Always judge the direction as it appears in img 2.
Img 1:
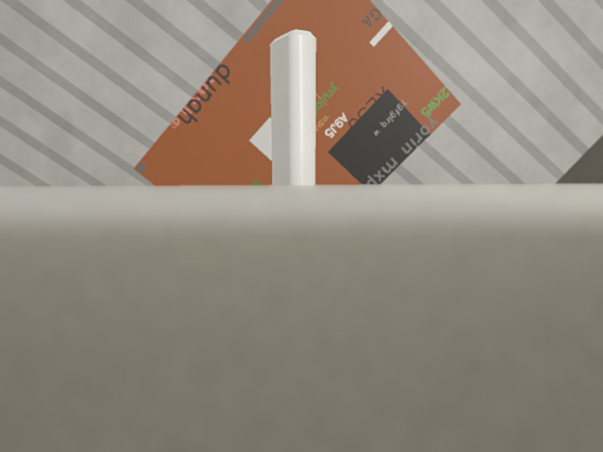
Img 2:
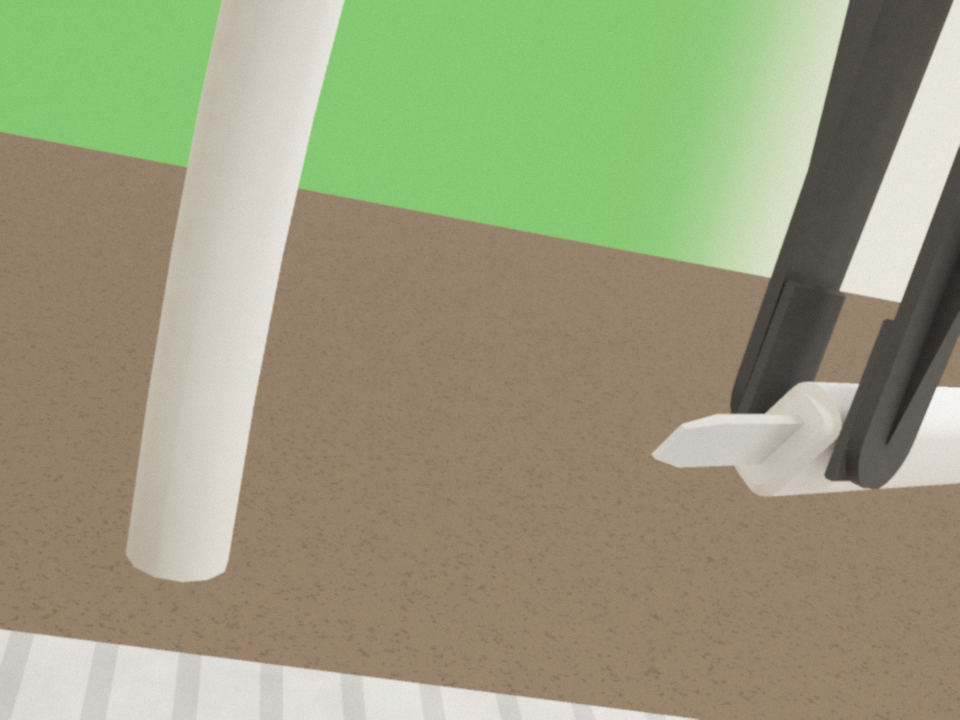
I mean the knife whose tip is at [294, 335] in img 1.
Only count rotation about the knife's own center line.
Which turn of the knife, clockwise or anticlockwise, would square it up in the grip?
anticlockwise
